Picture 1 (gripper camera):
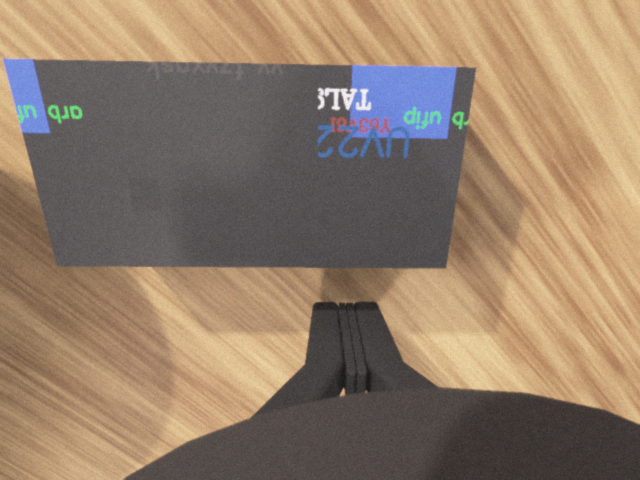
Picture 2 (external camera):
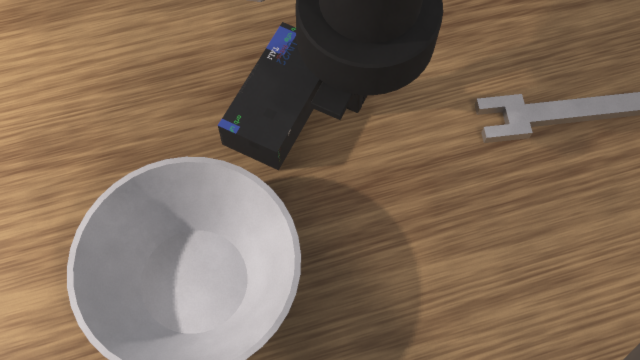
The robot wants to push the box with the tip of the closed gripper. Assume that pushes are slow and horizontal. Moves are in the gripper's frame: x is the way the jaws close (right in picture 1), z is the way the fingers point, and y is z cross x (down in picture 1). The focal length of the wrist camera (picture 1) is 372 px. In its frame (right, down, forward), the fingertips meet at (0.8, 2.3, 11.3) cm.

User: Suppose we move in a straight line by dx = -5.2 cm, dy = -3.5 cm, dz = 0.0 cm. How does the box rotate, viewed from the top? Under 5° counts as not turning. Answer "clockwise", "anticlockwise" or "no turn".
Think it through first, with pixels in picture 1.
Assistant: The push goes from (345, 315) to (155, 202).
In picture 1, it goes mostly left.
The center of mass is at (257, 164). Projected to the push's height, it's at (261, 160).
The push's line passes below the center of mass.
Pushing left, below the center of mass, turns it clockwise.
Answer: clockwise
